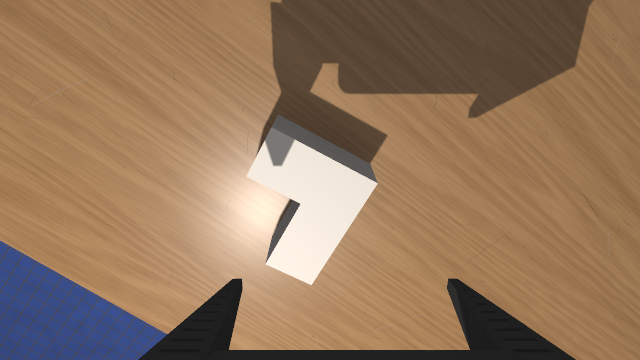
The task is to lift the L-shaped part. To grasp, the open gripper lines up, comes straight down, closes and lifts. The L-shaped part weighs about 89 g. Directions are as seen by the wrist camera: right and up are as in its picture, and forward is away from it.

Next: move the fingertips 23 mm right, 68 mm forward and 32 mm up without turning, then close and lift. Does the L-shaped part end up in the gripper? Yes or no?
No
